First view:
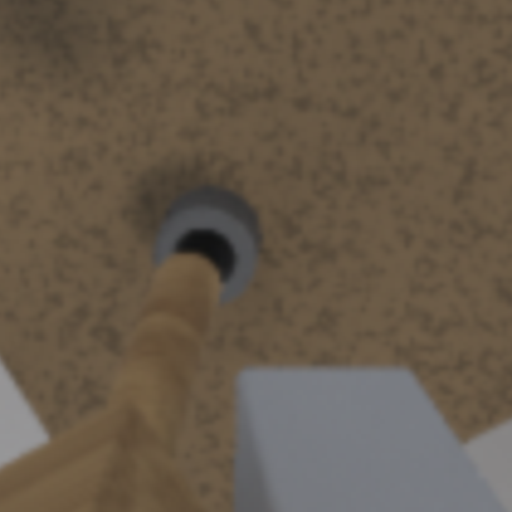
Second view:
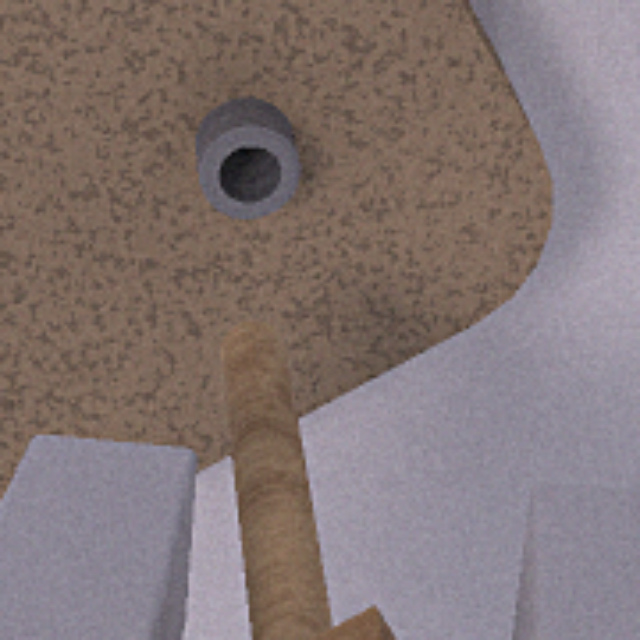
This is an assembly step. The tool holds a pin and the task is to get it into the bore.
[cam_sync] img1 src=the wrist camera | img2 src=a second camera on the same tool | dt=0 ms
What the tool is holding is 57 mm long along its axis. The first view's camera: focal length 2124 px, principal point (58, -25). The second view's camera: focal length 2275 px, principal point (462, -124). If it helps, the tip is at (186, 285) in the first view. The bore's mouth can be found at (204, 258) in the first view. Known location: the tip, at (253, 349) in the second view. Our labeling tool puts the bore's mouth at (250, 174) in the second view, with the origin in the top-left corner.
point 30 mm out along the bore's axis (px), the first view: (155, 411)
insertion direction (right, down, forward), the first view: [0.16, -0.18, 0.97]
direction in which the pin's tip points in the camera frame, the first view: [0.16, -0.18, 0.97]
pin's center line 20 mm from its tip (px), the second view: (275, 510)
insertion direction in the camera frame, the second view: [-0.15, -0.28, 0.95]
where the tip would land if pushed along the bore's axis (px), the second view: (236, 228)
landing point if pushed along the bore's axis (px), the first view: (214, 201)
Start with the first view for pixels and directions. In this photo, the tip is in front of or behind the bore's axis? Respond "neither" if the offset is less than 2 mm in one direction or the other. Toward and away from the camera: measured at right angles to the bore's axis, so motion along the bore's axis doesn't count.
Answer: in front
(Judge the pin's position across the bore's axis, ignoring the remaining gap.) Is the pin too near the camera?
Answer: Yes
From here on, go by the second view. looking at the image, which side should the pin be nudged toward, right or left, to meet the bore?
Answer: right
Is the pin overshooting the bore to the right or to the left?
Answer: left
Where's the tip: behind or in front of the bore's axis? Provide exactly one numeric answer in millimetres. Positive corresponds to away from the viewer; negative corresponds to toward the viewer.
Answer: 4.2
